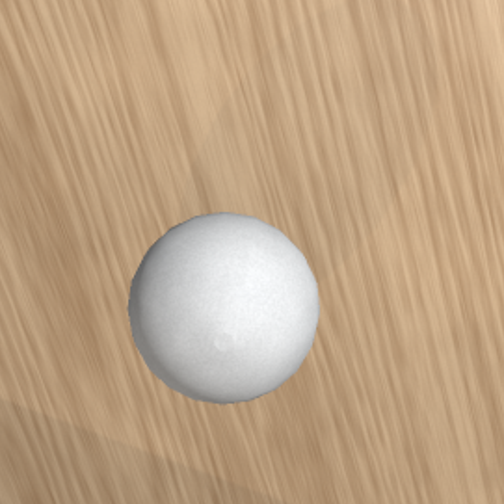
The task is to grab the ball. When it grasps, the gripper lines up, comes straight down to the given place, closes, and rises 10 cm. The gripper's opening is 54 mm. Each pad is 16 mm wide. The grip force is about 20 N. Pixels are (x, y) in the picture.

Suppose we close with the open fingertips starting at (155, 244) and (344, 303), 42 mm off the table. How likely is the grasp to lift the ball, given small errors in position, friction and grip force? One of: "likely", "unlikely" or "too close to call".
too close to call
